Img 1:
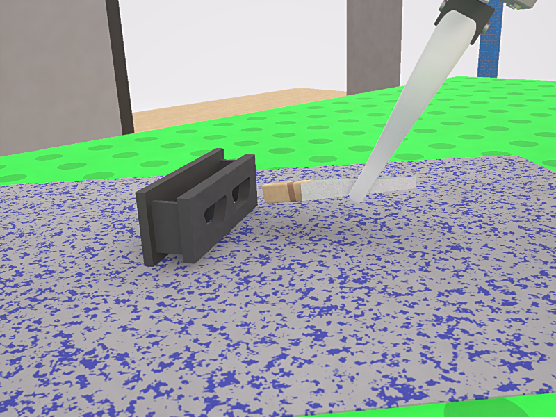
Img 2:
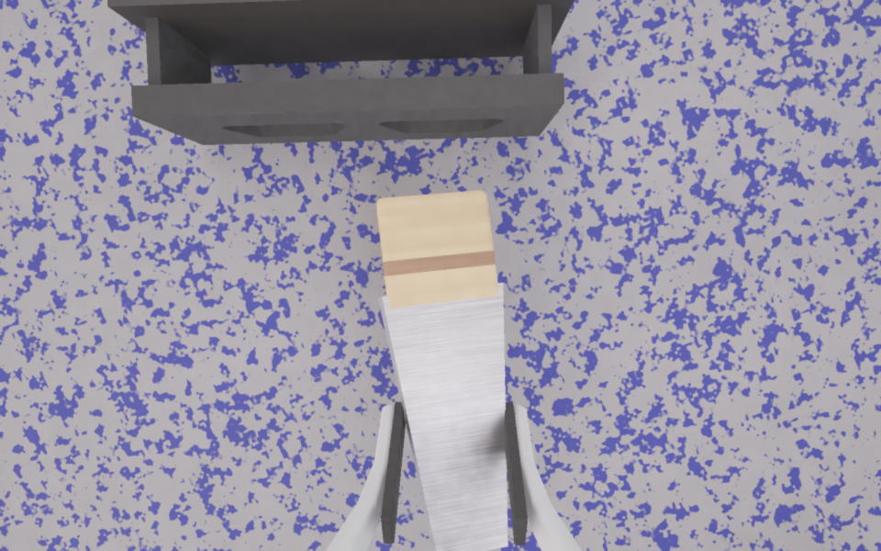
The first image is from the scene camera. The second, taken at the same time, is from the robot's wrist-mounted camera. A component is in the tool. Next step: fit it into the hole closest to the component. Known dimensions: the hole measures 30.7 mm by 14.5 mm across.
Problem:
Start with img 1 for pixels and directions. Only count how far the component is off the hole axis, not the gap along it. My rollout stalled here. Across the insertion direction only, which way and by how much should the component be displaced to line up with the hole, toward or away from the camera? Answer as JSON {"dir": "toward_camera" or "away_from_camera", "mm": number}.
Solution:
{"dir": "away_from_camera", "mm": 4.3}
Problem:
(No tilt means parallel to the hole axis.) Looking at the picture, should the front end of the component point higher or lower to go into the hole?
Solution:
higher
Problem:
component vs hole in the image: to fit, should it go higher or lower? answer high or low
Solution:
low
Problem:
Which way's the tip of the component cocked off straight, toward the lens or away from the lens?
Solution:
Toward
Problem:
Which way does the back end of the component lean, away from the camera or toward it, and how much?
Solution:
Away from the camera, 3.7 degrees.
